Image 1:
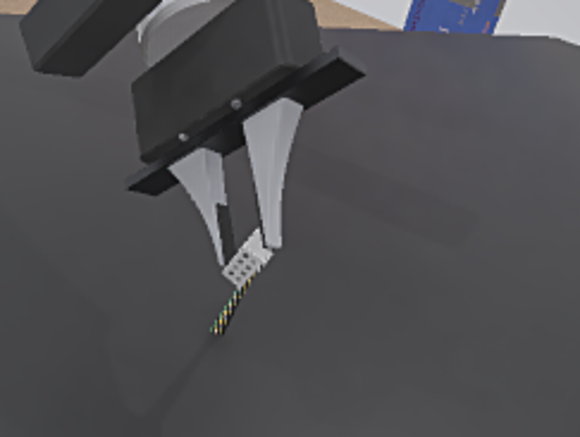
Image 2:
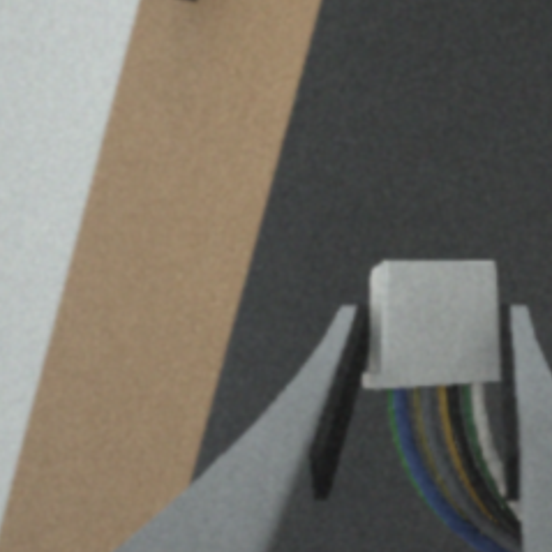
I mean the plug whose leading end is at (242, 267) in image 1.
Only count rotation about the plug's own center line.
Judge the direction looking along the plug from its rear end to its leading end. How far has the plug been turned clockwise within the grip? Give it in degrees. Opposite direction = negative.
21

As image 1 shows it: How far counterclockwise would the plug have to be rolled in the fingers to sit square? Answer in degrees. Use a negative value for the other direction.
-21

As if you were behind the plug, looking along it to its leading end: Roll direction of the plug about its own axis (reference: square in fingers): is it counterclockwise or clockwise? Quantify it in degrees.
clockwise, 21°

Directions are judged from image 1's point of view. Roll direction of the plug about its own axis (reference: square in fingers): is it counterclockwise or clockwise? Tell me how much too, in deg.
counterclockwise, 21°
